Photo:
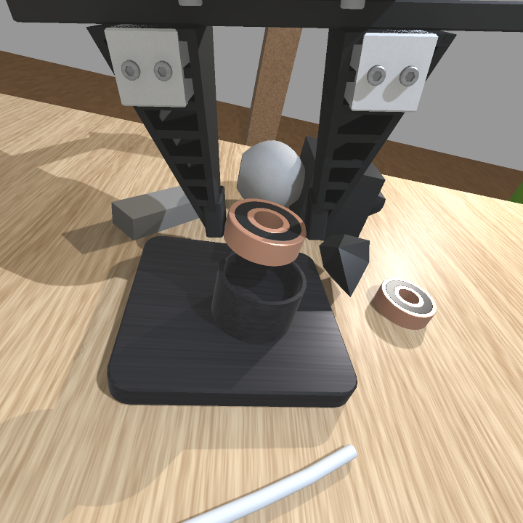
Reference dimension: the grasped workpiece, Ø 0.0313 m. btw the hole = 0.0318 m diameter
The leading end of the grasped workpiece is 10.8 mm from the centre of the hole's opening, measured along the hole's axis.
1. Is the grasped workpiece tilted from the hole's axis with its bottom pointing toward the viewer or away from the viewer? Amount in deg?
1° away
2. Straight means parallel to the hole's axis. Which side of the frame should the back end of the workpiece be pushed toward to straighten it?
Left
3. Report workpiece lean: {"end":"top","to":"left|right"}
{"end":"top","to":"right"}
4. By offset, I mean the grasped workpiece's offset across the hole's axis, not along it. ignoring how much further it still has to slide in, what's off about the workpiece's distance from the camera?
it's too far
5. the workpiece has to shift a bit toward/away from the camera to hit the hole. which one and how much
toward, 6 mm
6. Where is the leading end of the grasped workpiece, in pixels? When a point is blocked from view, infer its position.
[261, 240]
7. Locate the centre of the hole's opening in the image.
[263, 272]
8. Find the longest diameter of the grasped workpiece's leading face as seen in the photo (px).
78
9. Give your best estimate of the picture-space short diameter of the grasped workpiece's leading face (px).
43
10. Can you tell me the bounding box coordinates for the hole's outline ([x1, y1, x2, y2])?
[224, 249, 301, 300]
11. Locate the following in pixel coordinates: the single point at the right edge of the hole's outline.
[301, 283]
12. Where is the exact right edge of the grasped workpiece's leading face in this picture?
[298, 252]
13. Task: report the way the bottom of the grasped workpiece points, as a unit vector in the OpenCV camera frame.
[-0.27, 0.76, 0.60]
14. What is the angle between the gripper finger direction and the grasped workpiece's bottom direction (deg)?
15
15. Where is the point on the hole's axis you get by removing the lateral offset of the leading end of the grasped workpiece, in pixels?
[269, 251]
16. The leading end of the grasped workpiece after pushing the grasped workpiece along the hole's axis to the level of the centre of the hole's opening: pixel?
[256, 261]
